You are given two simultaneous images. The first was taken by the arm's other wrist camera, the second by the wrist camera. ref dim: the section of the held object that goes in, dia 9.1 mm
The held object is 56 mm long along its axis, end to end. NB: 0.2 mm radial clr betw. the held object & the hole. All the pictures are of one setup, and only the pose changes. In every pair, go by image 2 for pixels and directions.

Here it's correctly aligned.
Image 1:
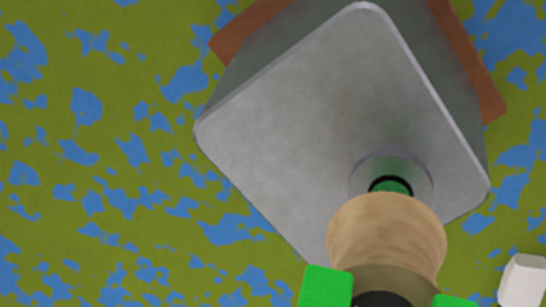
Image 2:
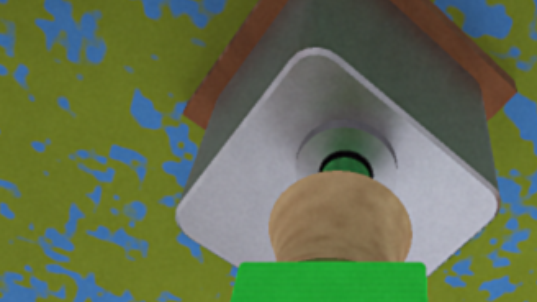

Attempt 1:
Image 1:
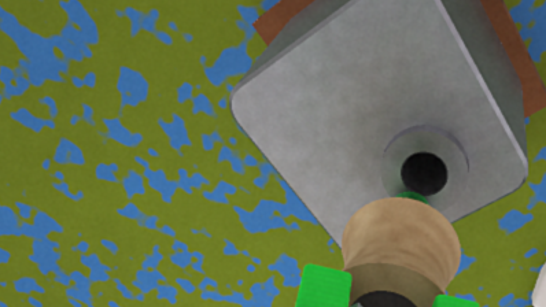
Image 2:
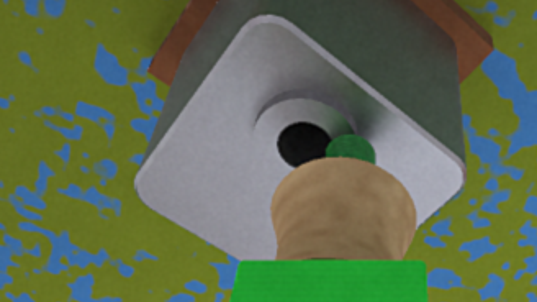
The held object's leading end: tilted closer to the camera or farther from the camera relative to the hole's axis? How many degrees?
1° closer
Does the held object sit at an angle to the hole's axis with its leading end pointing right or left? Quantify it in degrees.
1° right

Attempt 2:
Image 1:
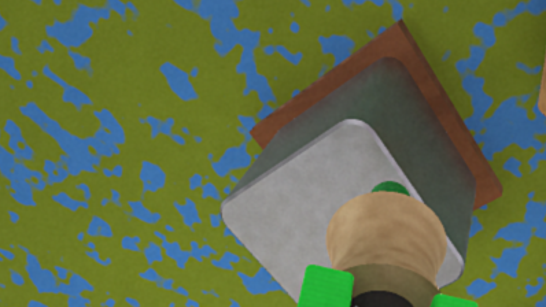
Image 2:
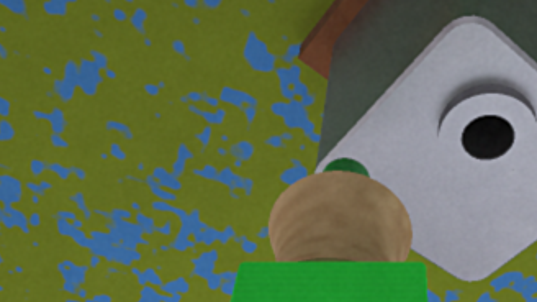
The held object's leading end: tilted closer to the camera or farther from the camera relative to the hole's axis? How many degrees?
8° farther
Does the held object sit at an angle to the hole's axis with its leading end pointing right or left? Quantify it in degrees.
1° left

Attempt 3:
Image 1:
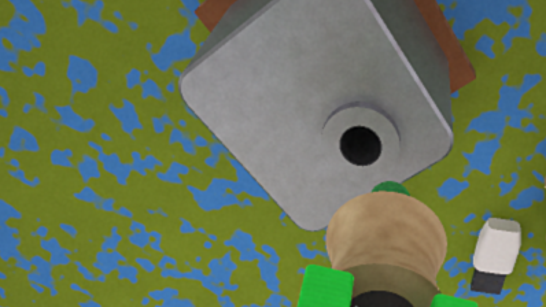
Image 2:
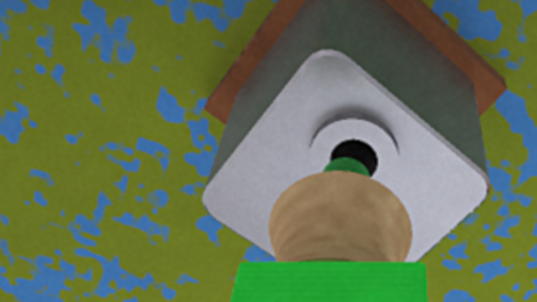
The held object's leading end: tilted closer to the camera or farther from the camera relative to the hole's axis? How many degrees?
0°
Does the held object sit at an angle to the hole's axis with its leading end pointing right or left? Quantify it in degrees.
0°
